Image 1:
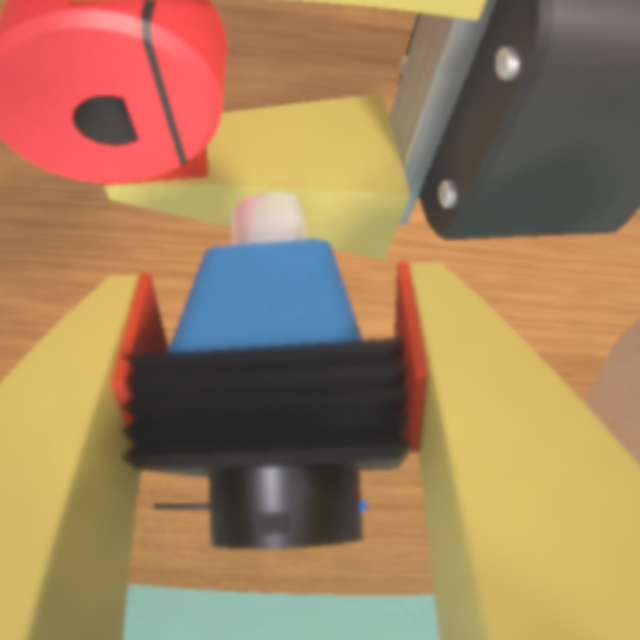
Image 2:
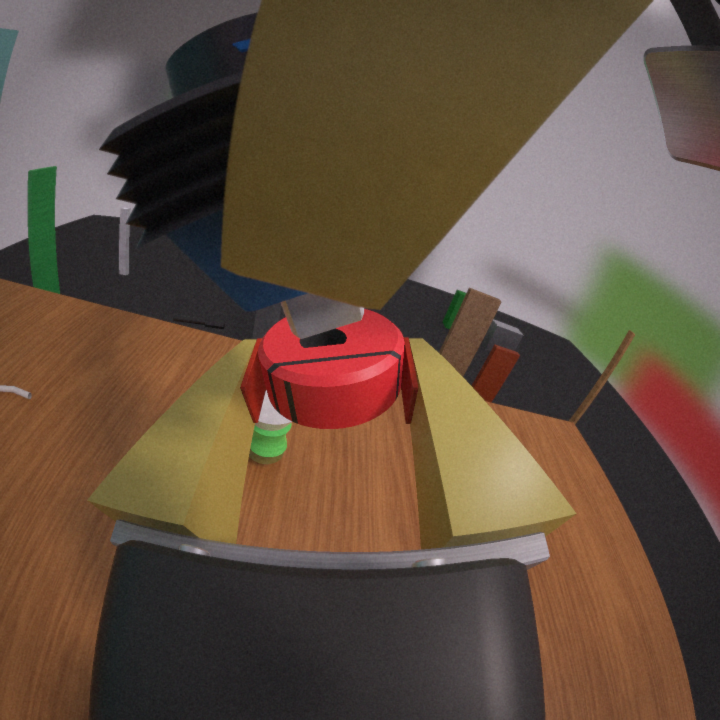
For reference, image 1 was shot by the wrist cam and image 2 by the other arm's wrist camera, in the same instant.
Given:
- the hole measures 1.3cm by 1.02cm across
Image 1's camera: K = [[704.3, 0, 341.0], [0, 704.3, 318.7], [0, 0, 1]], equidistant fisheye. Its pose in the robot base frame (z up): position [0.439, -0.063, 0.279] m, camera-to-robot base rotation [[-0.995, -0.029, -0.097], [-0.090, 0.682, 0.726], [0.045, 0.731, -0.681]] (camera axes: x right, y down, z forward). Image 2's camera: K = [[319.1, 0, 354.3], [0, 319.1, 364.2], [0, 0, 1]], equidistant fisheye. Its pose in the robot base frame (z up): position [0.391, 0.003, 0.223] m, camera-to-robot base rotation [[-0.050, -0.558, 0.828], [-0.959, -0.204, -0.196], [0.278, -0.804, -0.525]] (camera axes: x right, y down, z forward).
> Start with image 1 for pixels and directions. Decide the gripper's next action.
Tilt the gripped part's rear end 3.1° left and 10.5° closer to the camera, pivoting on its tip. Twist it 4.1° clockwise, as seen from its rear end. Shift the gripped part 26.5 mm left and 7.0 mm farther from the camera. Then push it straight in.

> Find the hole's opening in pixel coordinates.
(110, 121)

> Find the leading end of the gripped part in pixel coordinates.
(276, 210)

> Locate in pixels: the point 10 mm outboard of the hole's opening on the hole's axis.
(101, 170)

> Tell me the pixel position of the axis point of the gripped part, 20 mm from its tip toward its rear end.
(279, 348)

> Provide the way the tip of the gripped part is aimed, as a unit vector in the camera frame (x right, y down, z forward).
[-0.05, -0.97, 0.25]

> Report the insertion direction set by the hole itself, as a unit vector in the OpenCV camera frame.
[-0.04, -0.90, 0.43]

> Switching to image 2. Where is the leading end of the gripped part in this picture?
(327, 320)

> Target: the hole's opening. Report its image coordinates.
(323, 338)

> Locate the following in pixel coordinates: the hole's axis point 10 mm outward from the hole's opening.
(320, 305)

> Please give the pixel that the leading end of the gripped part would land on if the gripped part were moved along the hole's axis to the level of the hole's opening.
(334, 407)

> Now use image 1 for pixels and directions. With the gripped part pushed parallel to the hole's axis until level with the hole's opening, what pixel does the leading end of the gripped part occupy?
(277, 107)
